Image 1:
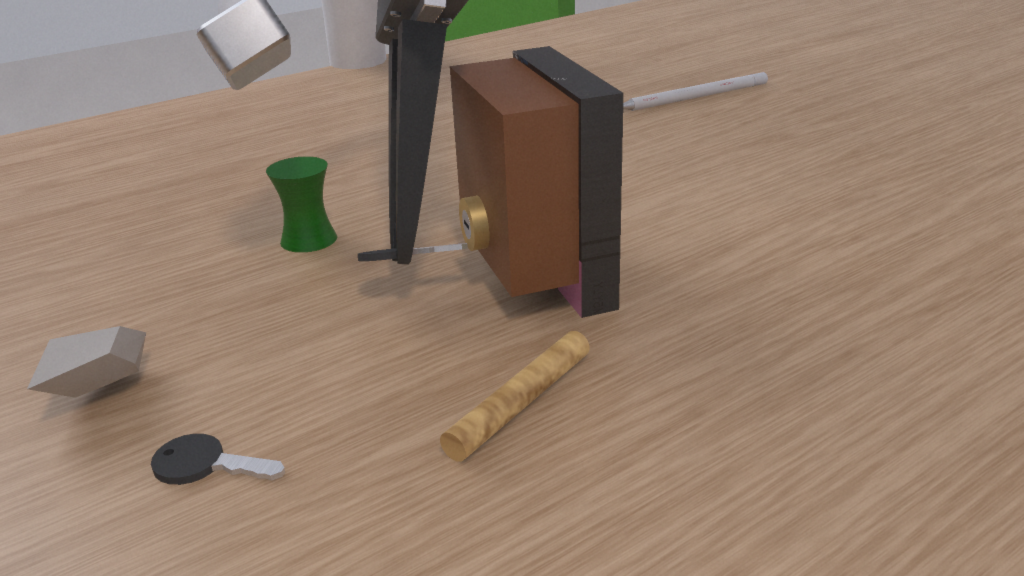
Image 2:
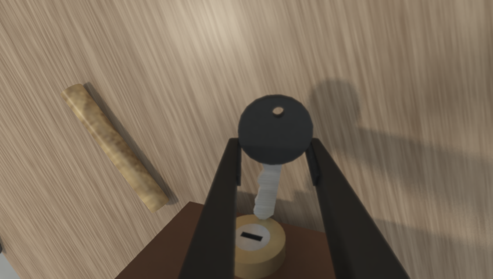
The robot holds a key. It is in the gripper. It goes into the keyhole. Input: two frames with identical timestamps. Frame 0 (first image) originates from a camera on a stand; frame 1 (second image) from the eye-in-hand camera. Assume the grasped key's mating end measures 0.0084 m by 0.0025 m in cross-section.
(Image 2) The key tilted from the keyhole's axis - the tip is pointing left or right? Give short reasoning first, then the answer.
Tip at (262, 217)
50 mm back along its center line: (278, 105)
If it were straight, that would be at (256, 102)
The difference has a component of 21.1 px right
At about 2.93 px/mm, that's 21.1 / 2.93 = 7.2 mm
Its tail end leans asin(7.2 / 50) = 8° that way, so its tip points left
Answer: Left

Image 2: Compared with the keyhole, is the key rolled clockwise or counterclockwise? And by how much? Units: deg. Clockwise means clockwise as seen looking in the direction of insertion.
Counterclockwise, 23°

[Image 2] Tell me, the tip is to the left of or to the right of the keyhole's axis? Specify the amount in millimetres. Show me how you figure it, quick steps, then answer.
Tip at (262, 217), keyhole at (251, 236)
Gap along the axis ≈ 0.4 mm
Pushed straight in, it lands at (262, 217)
Its miss has a component of 11.8 px right
Scale that way ≈ 2.48 px/mm
Offset = 11.8 / 2.48 = 4.8 mm
Answer: Right, 4.8 mm

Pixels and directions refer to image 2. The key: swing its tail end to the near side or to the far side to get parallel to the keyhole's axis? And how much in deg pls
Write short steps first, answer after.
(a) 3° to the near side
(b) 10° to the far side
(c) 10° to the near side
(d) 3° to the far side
If it were straight, the key would be seen about 50° from end-on
It's seen about 47° from end-on
Its tail end leans 50 - 47 = 3° to the near side, so its tip points to the far side
Answer: d

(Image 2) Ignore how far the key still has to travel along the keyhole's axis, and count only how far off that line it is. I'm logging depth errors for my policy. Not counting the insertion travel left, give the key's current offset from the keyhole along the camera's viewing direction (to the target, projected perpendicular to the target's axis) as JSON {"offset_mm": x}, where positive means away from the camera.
{"offset_mm": 10.5}
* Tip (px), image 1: (467, 245)
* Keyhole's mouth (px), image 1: (466, 224)
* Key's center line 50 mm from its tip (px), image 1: (364, 256)
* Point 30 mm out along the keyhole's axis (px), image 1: (406, 235)
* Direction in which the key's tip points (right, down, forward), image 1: [0.98, -0.11, 0.13]
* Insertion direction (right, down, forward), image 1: [0.94, -0.19, 0.27]
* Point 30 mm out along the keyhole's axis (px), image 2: (246, 169)
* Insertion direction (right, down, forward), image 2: [0.06, 0.91, 0.41]
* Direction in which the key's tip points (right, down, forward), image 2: [-0.08, 0.88, 0.47]
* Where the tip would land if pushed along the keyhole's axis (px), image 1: (468, 245)

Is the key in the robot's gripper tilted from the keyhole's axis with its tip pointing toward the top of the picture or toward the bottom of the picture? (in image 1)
Down

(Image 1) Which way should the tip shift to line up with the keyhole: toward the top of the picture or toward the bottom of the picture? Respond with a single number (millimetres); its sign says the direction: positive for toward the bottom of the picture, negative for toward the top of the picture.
-10.2

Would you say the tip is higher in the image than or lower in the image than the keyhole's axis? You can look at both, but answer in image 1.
Lower

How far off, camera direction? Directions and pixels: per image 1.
5.3 mm too far from the camera.

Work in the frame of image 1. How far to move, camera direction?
5.3 mm toward the camera.
